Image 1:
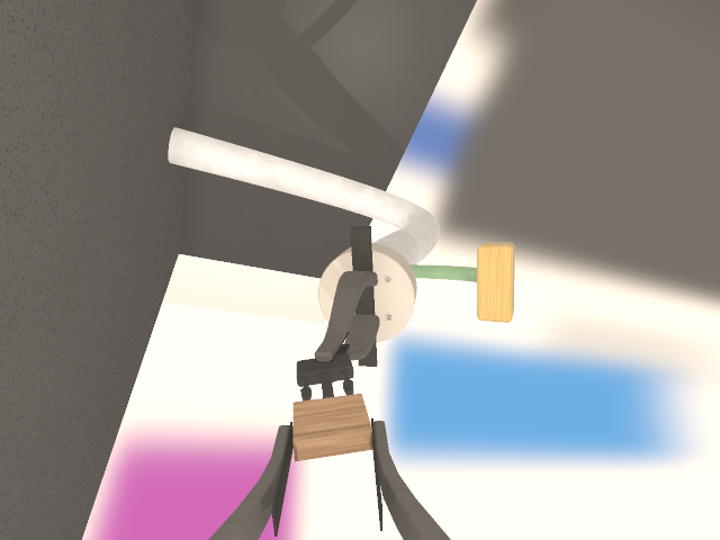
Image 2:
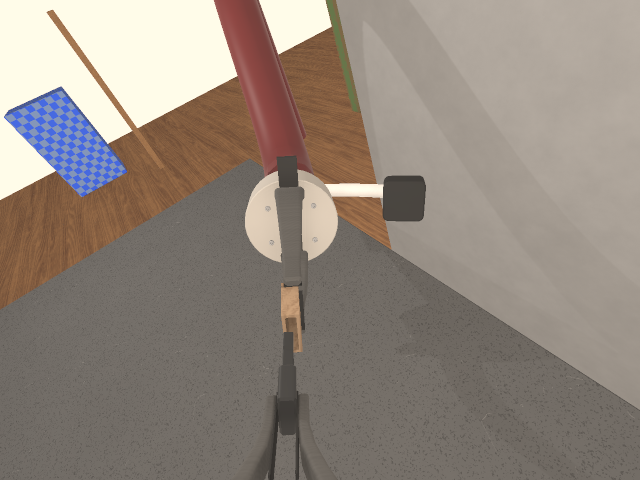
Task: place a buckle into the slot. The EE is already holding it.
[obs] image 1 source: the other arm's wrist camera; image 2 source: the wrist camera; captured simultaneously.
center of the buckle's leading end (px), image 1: (328, 398)
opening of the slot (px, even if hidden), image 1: (328, 406)
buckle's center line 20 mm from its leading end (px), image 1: (325, 377)
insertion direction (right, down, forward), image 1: [0.17, 0.27, -0.95]
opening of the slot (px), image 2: (292, 334)
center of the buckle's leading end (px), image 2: (288, 347)
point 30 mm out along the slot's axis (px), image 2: (294, 386)
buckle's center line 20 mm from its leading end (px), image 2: (288, 382)
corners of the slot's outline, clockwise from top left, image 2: (284, 318), (296, 317), (299, 349), (288, 350)
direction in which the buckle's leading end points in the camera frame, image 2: [-0.06, -0.57, 0.82]
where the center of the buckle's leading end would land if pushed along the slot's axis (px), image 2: (288, 333)
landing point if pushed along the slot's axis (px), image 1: (330, 410)

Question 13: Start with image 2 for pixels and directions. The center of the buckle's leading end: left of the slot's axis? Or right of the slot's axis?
left

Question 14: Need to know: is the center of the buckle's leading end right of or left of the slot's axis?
left

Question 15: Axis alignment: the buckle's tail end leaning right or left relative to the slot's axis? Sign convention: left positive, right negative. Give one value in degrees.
+2

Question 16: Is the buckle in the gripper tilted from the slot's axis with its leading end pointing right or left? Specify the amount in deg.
2° right
